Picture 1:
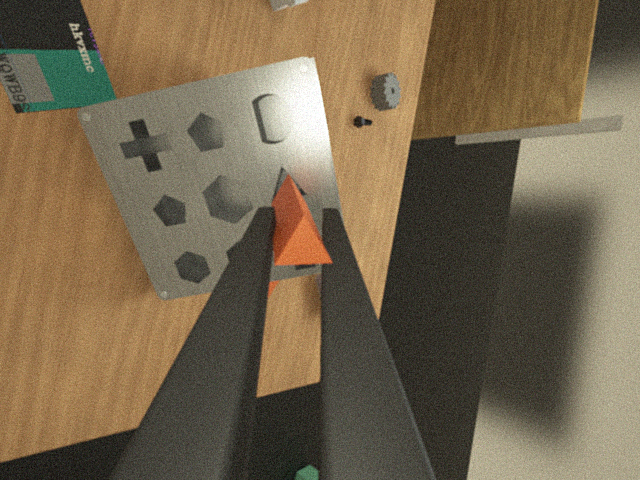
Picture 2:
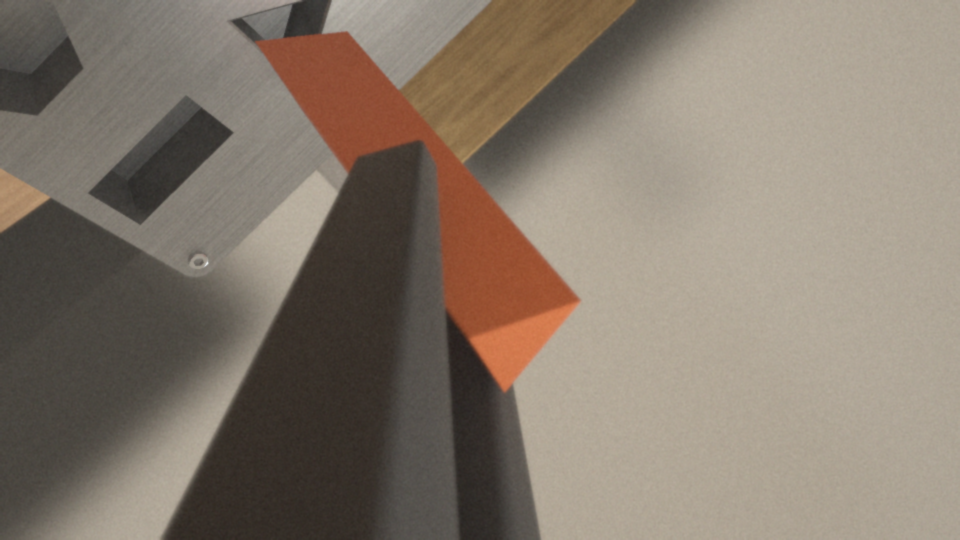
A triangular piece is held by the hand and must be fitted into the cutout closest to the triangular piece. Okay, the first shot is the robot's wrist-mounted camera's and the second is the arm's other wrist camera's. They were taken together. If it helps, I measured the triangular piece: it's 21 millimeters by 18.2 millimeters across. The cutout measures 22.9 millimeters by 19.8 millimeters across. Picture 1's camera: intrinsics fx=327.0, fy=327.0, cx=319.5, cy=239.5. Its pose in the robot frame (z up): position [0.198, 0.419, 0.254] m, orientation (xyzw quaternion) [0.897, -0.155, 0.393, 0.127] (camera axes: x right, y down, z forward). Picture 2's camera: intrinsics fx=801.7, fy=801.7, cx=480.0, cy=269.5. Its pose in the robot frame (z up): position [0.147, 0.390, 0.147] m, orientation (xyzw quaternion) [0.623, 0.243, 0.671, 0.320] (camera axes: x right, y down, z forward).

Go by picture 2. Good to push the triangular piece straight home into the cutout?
No. Swing the triangular piece's tail end 5 degrees left and 7 degrees up in the image, pivoting on its tip. Twist it 13 degrees counterclockwise, as seen from its tail end. Shift the triangular piece 2 mm up in the image. Then push it straight in.
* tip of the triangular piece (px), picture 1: (288, 193)
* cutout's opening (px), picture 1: (286, 188)
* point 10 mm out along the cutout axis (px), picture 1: (285, 192)
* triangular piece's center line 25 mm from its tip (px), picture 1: (291, 203)
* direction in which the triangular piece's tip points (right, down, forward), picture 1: [-0.15, -0.35, 0.92]
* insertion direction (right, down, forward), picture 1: [0.00, -0.37, 0.93]
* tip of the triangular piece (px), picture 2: (301, 61)
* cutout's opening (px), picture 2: (289, 36)
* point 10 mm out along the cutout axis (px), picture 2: (302, 53)
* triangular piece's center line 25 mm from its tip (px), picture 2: (349, 123)
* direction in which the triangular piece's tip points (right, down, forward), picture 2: [-0.51, -0.65, 0.56]
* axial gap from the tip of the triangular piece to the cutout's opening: 9 mm
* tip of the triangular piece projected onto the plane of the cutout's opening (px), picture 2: (290, 45)
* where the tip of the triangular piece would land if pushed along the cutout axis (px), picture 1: (289, 190)
